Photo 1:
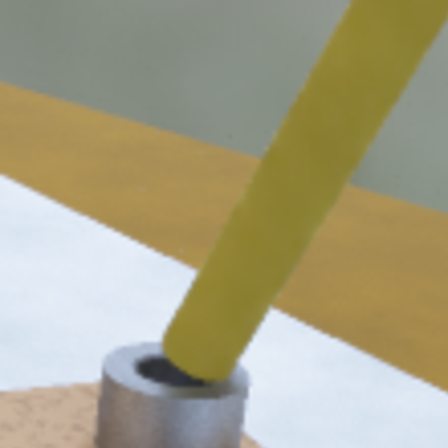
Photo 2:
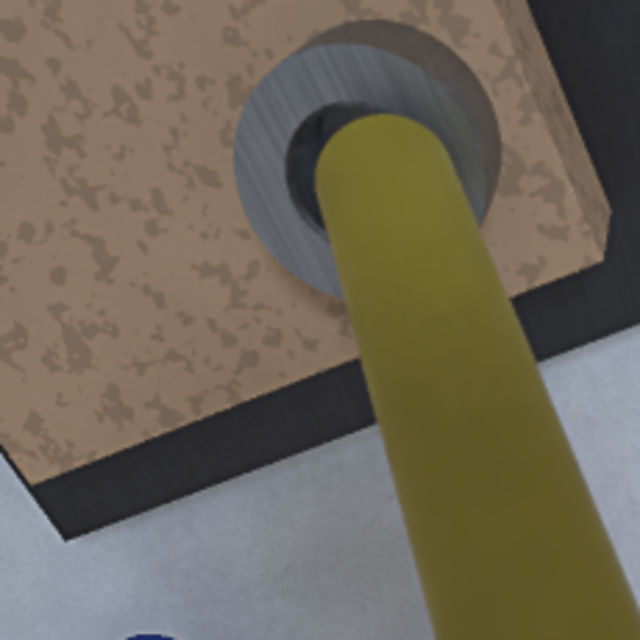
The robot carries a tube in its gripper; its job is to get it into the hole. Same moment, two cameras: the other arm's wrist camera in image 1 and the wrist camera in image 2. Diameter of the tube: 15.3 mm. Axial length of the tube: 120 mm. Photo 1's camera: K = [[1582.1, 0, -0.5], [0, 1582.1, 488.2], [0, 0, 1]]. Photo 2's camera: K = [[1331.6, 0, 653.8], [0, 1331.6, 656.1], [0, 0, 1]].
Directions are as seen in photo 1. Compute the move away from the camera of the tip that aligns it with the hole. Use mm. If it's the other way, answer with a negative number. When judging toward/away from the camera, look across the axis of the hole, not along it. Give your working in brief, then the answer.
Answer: Photo 1: tip at (196, 355), hole at (176, 369)
Photo 2: tip at (385, 182), hole at (360, 180)
Let g be the gap along the axis, d the offset away from photo 1's camera, and s the offset to the right in photo 1
s ≈ 3.4 mm
In photo 1 it looks 3.2 mm out along the axis: 0.93 g + 0.37 d = 3.2
In photo 2 it looks -1.6 mm out along the axis: 0.33 g - 0.79 d - 0.51 s = -1.6
Solving: g = 3.0 mm, d = 1.1 mm
=> -1.1
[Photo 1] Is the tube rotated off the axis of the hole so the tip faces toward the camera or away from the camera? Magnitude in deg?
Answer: 10 deg away
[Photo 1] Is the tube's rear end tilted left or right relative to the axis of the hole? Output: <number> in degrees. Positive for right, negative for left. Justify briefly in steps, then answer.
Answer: Tip at (196, 355)
50 mm back along its center line: (324, 136)
If it were straight, that would be at (231, 95)
The difference has a component of 96.6 px right
At about 5.73 px/mm, that's 96.6 / 5.73 = 16.9 mm
Its rear end leans asin(16.9 / 50) = 20° that way, so its tip points left
=> 20
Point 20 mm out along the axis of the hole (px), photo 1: (189, 271)
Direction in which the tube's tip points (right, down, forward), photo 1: [-0.37, 0.71, 0.59]
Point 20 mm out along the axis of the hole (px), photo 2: (320, 232)
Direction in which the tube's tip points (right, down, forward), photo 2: [-0.29, -0.70, 0.66]
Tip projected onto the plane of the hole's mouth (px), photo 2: (390, 175)
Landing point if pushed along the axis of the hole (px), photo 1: (194, 369)
